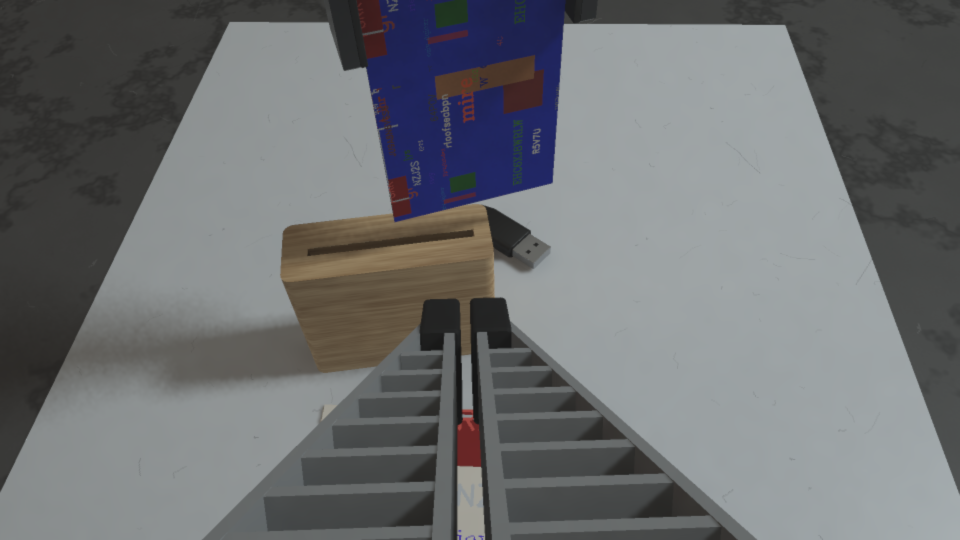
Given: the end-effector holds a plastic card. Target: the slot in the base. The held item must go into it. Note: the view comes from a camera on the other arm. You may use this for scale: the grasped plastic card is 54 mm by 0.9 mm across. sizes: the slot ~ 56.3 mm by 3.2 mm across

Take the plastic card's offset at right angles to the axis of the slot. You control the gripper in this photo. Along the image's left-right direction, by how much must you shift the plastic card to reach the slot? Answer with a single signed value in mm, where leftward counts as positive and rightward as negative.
+29 mm
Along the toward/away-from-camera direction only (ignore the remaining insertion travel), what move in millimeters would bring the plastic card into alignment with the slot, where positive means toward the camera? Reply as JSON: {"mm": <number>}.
{"mm": 1}
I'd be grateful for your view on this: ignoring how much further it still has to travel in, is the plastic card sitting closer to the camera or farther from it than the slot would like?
farther
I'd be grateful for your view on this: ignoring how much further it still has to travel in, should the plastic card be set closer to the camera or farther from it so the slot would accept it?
closer
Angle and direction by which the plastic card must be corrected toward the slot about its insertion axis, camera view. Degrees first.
10° clockwise
